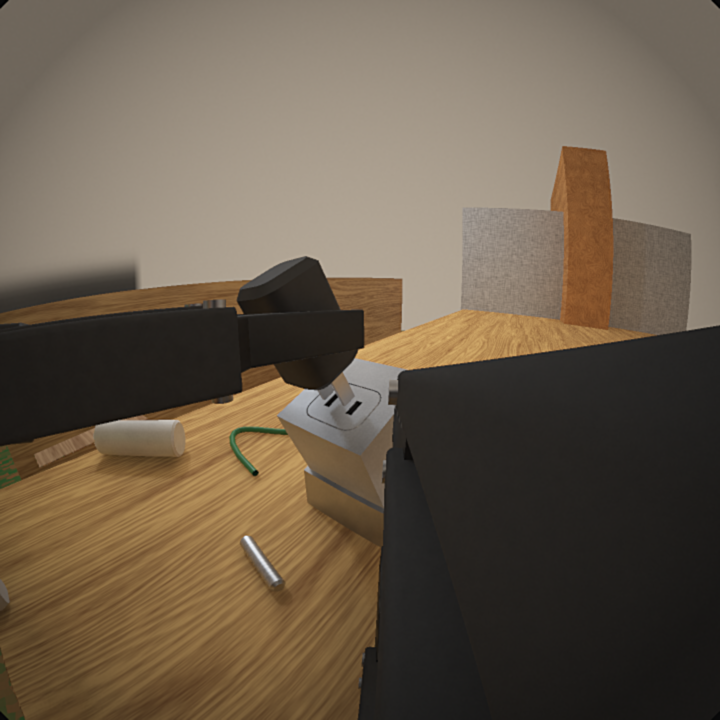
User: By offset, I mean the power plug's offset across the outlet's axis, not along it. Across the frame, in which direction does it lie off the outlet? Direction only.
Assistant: left
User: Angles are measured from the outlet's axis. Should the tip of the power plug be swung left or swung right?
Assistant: It should be swung left.
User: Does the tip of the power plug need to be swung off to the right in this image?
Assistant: No.
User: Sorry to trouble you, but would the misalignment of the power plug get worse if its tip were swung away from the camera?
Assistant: No
